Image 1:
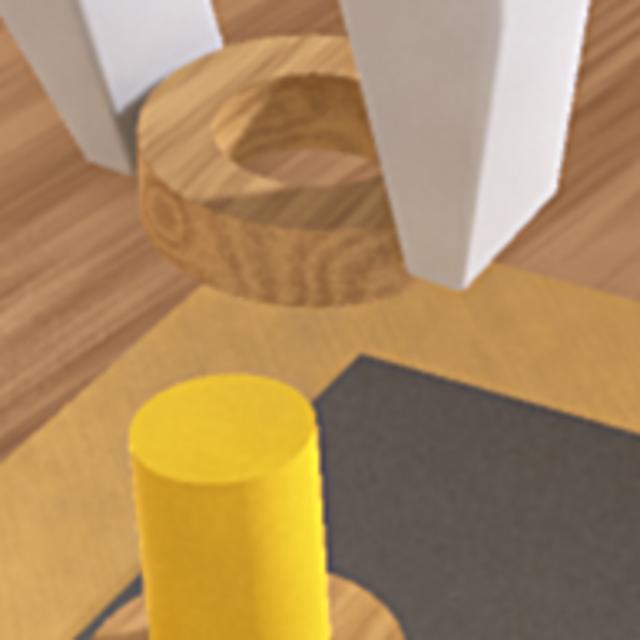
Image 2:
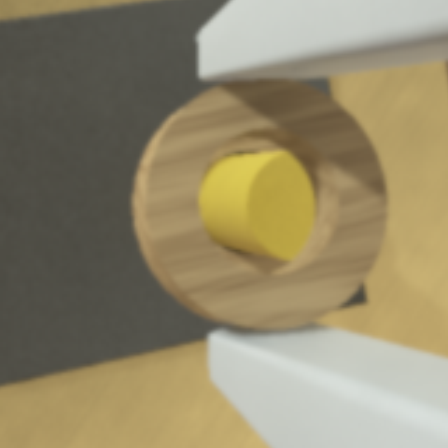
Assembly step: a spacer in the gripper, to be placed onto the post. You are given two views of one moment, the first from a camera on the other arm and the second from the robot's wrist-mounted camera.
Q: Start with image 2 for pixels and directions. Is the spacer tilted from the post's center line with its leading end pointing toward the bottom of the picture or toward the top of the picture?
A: Down

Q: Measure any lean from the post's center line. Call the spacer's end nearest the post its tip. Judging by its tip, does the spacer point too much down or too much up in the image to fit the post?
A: down

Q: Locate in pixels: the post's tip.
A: (300, 205)

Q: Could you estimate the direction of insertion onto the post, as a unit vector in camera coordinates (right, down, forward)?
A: [-0.25, 0.04, 0.97]

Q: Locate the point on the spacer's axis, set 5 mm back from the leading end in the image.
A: (261, 203)

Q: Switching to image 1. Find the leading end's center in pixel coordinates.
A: (313, 205)

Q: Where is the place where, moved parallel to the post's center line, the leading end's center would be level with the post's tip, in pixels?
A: (323, 361)

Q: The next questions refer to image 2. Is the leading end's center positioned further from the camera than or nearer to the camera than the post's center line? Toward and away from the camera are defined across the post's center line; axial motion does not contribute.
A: Nearer

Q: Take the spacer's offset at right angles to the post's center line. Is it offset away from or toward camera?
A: Toward

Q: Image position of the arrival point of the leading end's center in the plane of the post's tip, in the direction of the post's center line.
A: (215, 203)

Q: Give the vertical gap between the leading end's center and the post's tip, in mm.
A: 19 mm

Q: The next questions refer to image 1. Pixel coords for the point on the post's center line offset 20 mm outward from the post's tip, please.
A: (207, 255)

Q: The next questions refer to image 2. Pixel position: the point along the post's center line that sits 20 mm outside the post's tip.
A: (348, 208)

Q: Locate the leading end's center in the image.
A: (250, 206)

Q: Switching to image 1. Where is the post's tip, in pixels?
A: (222, 427)

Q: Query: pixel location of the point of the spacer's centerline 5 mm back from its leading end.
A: (314, 163)
